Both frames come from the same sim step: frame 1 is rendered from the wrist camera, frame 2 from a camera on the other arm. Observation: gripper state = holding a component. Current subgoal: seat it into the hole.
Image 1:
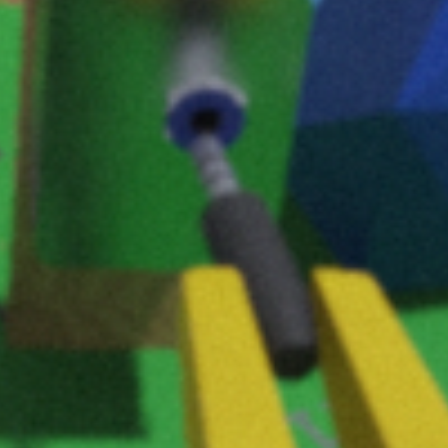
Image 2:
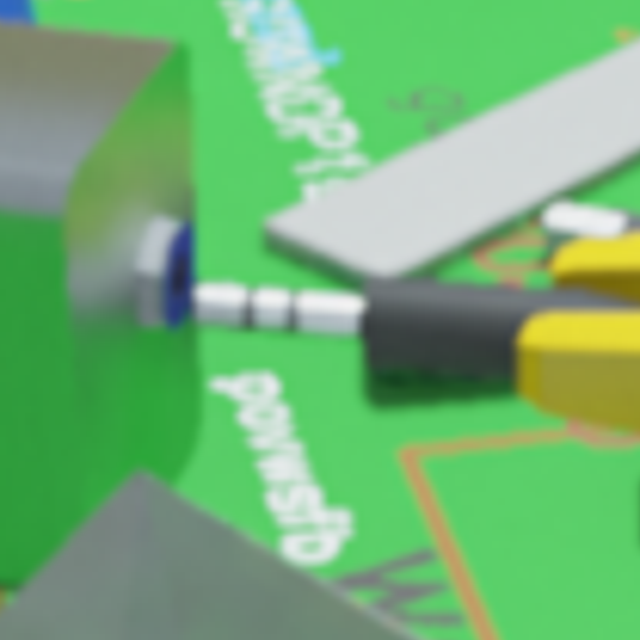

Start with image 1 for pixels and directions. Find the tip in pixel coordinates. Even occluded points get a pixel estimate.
(204, 147)

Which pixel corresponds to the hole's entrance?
(205, 121)

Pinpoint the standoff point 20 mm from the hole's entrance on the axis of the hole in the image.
(229, 225)

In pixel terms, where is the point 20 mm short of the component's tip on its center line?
(248, 252)

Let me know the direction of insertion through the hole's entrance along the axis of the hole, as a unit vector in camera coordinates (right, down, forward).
[-0.02, -0.58, 0.82]

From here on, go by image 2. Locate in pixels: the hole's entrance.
(179, 275)

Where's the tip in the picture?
(195, 306)

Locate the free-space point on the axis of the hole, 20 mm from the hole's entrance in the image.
(421, 308)

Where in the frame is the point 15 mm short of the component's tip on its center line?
(378, 321)

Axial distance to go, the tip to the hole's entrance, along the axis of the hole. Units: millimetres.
1 mm

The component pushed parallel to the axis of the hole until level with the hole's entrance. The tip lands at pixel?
(180, 304)

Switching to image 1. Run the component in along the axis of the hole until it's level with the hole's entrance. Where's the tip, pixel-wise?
(202, 141)

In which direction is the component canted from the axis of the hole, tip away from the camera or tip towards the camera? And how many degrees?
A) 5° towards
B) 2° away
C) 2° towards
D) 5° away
C

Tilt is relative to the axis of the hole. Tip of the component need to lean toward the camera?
No

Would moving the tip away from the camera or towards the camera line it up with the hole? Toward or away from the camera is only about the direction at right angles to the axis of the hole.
Towards

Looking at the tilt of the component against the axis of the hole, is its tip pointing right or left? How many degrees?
6° left

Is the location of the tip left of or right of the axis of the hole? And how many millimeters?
1 mm left

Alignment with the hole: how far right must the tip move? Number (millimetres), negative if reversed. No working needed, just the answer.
1
